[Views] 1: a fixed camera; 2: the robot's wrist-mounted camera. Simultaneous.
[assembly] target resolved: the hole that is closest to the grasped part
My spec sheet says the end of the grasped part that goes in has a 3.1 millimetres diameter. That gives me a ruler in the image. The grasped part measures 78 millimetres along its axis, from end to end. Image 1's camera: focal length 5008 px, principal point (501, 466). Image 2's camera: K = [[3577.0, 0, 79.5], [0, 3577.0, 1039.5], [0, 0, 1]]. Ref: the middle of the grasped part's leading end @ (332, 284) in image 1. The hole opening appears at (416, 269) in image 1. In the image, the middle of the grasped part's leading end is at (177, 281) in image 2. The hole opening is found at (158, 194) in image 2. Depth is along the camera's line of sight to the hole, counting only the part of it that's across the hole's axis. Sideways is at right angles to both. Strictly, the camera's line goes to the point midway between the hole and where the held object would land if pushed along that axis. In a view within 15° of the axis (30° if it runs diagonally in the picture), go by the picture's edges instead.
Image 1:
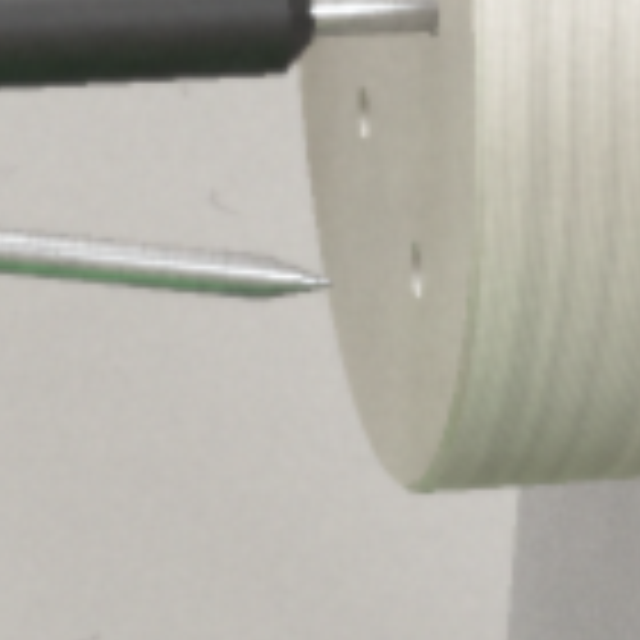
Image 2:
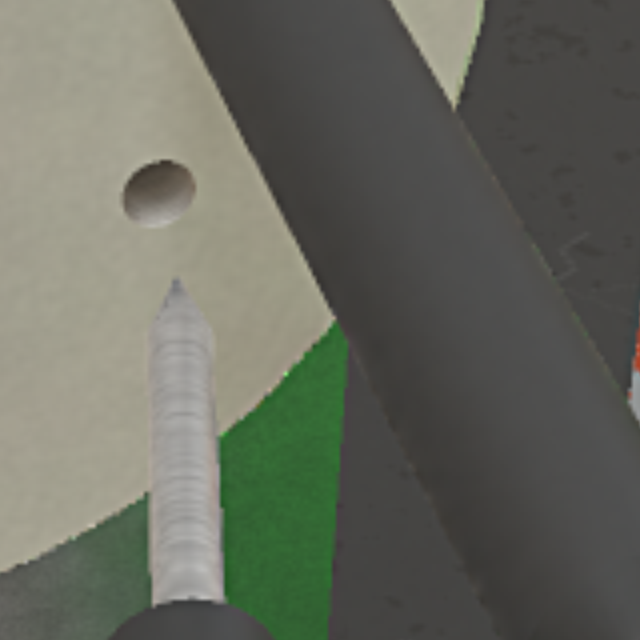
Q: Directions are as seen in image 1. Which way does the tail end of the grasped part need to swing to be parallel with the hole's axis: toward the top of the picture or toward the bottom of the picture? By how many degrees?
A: 9 degrees down
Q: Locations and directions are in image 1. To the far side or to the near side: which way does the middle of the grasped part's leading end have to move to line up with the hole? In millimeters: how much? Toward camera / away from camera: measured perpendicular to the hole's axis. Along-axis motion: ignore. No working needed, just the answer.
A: 1.1 mm to the near side
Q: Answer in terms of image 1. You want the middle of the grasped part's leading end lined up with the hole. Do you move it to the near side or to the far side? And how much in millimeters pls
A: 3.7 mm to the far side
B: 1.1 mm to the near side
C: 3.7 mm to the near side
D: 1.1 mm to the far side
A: B
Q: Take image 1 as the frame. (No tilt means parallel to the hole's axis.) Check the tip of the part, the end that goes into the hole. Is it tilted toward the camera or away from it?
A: Toward the camera
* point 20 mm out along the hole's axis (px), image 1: (115, 287)
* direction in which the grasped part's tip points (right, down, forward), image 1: [1.00, 0.10, 0.01]
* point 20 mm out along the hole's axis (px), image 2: (279, 447)
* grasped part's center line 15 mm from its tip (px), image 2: (184, 476)
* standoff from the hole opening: 5.5 mm
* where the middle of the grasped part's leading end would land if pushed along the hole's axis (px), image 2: (146, 216)
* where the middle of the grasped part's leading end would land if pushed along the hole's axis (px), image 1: (414, 279)
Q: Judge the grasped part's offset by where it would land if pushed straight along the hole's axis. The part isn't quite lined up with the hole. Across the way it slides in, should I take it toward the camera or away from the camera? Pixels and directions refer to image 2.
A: toward
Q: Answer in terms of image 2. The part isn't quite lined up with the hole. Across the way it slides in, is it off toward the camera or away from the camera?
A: away
